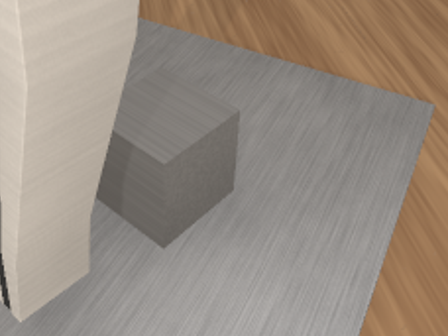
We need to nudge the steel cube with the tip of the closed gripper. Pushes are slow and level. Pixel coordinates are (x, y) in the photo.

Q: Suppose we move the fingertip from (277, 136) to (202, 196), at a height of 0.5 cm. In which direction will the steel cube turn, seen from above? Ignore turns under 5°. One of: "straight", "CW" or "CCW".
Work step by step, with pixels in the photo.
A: In the photo, it goes mostly left.
The center of mass is at (162, 153). Projected to the push's height, it's at (162, 180).
The push's line passes below the center of mass.
Pushing left, below the center of mass, turns it clockwise.
Answer: CW
